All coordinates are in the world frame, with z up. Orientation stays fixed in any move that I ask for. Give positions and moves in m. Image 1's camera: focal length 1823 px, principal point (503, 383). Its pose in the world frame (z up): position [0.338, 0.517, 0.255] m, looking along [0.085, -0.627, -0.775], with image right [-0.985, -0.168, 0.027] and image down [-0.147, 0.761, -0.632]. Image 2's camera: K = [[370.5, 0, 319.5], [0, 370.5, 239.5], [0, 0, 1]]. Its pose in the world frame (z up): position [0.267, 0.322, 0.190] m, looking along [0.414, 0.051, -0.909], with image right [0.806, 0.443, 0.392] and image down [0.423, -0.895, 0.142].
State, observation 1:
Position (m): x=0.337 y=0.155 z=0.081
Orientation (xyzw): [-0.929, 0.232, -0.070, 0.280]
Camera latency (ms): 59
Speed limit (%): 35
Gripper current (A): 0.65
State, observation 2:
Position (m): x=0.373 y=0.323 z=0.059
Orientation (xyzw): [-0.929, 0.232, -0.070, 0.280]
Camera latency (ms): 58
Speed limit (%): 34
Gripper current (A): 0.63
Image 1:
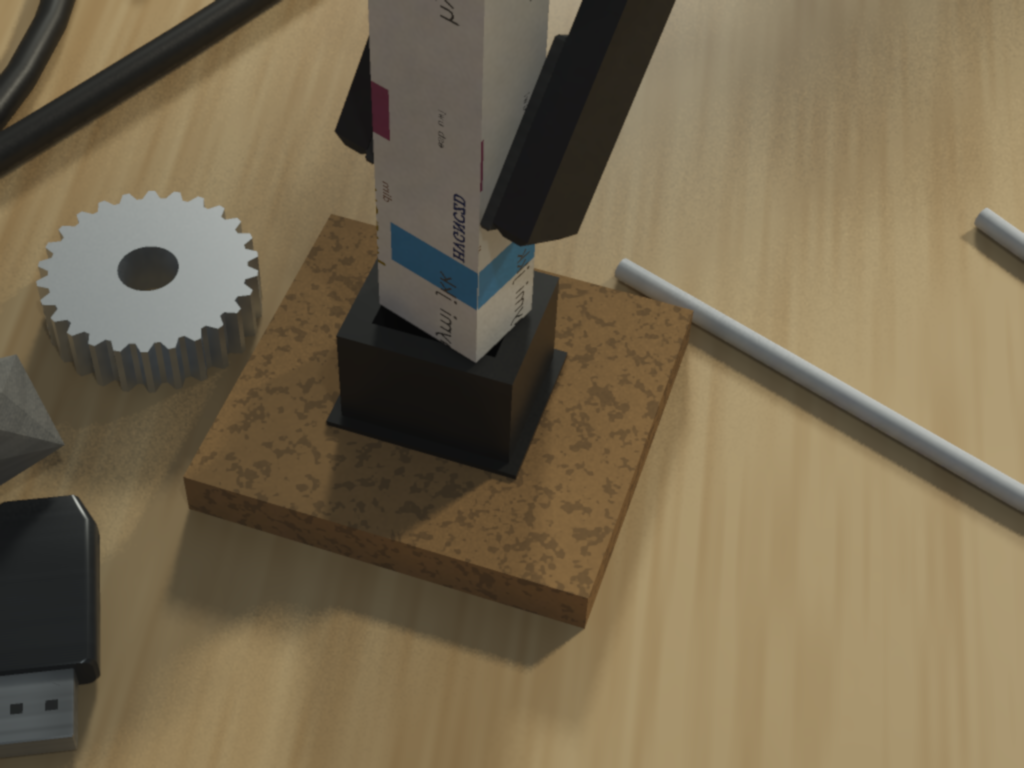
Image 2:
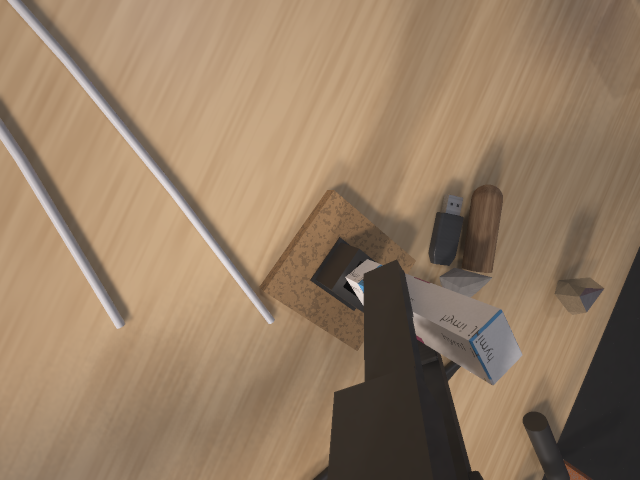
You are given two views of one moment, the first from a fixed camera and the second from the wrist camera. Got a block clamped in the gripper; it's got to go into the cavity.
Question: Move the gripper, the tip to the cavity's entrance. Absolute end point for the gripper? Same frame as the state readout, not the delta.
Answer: x=0.374 y=0.323 z=0.059
